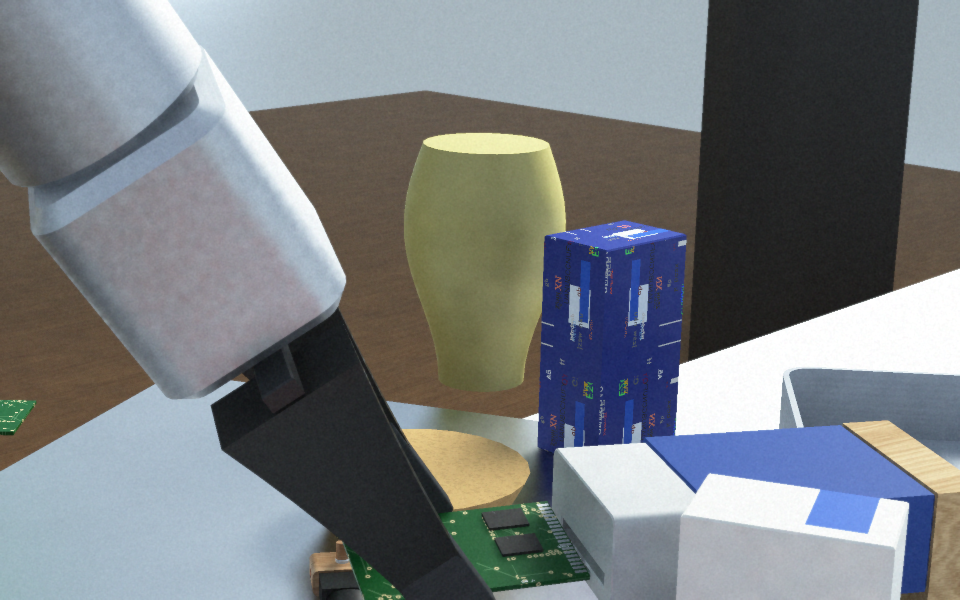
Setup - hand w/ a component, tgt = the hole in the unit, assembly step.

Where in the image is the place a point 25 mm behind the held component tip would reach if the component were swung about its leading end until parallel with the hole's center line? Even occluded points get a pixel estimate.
[488, 545]
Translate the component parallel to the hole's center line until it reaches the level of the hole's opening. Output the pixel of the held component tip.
[571, 538]
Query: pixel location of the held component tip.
[568, 539]
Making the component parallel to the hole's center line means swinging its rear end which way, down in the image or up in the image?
up
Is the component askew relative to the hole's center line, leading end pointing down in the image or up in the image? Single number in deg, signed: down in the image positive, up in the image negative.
-2.3
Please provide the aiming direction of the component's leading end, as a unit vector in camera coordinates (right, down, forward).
[0.96, -0.08, 0.27]
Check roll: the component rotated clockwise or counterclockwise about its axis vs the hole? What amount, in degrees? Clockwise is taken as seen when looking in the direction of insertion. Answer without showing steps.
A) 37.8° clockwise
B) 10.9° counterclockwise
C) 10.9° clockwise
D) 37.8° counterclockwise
C
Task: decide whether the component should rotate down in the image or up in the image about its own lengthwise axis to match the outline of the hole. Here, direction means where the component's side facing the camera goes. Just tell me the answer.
up
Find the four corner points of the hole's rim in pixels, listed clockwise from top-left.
[561, 517], [603, 574], [603, 587], [560, 529]
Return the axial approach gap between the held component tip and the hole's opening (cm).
0.11
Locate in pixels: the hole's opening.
[581, 550]
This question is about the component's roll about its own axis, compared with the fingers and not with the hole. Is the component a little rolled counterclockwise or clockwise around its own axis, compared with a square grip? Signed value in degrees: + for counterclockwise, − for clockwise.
0.0
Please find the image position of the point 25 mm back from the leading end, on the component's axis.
[489, 548]
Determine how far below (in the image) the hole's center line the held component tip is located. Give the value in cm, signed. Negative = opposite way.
-0.38
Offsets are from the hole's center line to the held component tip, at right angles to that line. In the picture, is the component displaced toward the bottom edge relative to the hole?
No
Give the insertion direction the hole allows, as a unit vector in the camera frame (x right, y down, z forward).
[0.97, -0.04, 0.23]
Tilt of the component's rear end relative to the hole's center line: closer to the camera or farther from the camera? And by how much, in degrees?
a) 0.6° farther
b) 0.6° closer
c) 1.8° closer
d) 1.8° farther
c
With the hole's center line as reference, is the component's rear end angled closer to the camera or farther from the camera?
closer
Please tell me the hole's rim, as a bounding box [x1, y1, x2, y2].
[560, 517, 603, 587]
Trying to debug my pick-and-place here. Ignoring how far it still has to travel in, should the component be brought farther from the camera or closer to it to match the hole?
Closer
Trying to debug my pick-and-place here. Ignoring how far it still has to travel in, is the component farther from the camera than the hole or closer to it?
Farther
